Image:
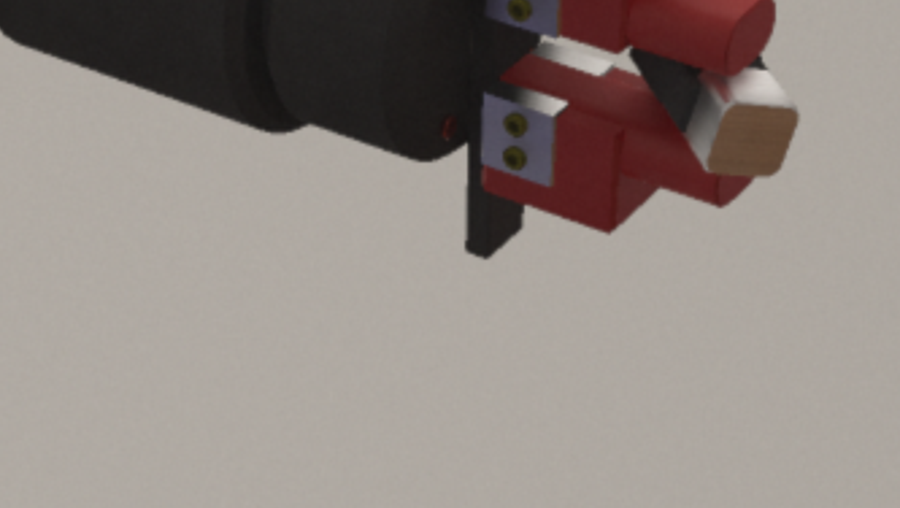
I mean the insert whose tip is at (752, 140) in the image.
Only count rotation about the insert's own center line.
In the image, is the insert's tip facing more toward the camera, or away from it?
toward
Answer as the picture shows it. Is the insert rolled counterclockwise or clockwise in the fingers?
clockwise
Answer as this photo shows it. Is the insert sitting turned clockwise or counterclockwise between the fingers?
clockwise
